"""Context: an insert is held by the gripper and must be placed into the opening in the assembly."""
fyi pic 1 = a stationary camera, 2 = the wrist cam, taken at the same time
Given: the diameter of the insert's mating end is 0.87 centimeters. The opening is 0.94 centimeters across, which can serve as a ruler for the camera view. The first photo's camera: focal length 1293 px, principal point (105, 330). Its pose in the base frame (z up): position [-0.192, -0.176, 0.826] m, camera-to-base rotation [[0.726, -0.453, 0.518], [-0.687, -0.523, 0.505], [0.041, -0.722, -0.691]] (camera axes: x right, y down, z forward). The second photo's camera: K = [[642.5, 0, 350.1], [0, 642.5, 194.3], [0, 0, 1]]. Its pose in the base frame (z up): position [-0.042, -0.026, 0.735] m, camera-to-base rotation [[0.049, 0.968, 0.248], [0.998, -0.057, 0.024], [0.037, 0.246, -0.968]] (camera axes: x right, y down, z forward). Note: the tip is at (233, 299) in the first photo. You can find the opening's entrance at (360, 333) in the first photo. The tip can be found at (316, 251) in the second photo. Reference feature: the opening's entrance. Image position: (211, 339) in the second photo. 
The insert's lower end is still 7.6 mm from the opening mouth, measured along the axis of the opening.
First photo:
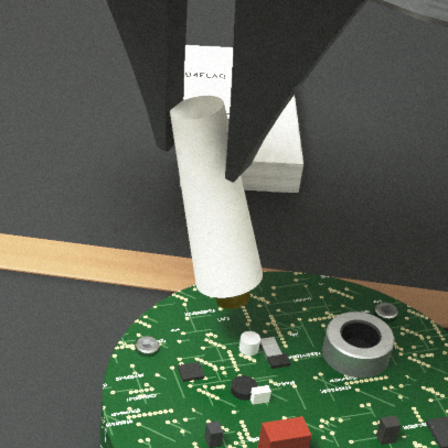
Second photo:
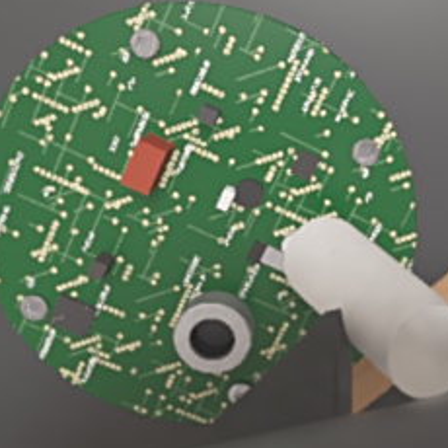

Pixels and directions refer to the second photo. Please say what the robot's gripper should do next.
Tilt the insert's back end 16° to the left and 9° further from the camera, pivoting on its tip. Move the insert 17 mm to the left and 28 mm further from the camera. Then slide it straight in.
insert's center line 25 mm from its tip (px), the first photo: (216, 213)
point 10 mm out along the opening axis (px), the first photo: (368, 304)
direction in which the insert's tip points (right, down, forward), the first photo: [0.21, 0.82, 0.54]
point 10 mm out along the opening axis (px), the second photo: (203, 362)
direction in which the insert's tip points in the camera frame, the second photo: [-0.33, -0.16, 0.93]
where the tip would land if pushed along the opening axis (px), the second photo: (316, 239)
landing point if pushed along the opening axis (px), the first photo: (229, 322)
